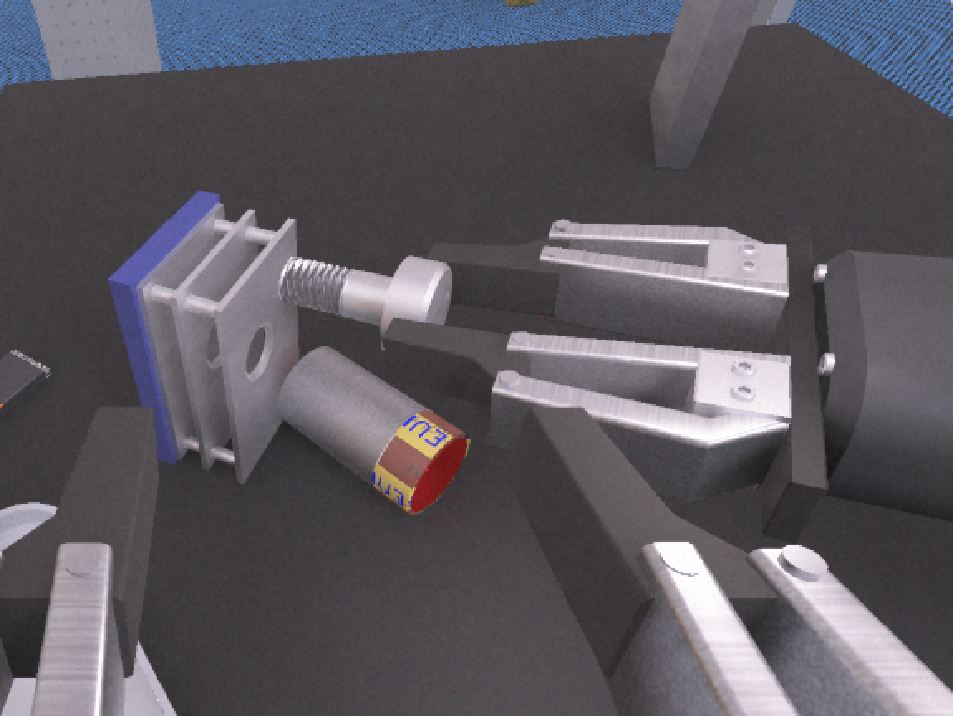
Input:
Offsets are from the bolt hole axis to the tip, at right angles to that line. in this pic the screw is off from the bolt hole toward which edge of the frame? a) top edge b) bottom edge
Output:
a

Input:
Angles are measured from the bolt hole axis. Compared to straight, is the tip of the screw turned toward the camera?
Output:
No

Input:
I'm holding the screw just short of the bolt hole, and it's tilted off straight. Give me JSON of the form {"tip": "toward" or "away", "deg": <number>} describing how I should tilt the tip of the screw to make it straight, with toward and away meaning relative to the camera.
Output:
{"tip": "toward", "deg": 4}

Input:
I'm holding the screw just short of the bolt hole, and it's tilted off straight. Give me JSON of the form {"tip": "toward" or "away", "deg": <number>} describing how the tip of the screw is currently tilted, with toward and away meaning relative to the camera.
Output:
{"tip": "away", "deg": 4}

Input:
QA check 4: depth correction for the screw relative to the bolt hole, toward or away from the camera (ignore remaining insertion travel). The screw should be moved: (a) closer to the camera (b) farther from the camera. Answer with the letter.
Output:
a
